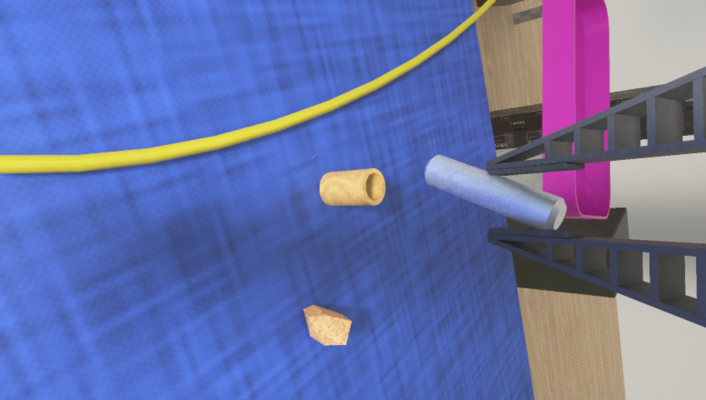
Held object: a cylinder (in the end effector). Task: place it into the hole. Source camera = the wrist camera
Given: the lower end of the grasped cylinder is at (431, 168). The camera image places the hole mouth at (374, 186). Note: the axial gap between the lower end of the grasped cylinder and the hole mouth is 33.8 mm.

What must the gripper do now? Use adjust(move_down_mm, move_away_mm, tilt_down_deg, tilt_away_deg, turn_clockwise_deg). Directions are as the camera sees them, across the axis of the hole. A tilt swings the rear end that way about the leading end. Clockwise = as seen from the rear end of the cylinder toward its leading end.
adjust(5.4, 12.2, -22, 2, 0)

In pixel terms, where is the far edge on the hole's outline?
(382, 186)

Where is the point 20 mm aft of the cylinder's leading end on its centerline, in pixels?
(484, 188)

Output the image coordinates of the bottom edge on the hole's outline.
(375, 200)

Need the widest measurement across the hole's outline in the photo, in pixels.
28

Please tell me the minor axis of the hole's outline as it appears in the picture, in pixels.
17

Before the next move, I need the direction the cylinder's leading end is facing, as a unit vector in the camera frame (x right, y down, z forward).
[-0.71, -0.36, 0.61]

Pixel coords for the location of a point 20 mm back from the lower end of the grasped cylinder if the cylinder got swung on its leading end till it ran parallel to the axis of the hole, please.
(488, 164)

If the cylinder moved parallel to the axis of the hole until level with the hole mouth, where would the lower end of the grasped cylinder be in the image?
(354, 174)
